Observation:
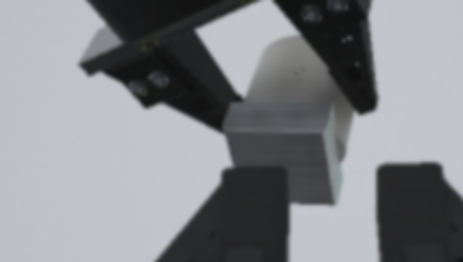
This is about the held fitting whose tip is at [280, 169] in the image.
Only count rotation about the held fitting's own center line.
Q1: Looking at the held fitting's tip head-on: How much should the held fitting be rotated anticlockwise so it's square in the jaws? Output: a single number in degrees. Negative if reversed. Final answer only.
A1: 25

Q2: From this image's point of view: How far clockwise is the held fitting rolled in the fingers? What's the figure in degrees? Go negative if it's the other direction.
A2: 25

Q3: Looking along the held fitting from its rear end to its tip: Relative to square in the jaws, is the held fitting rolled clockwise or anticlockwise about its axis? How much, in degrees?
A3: Anticlockwise, 25 degrees
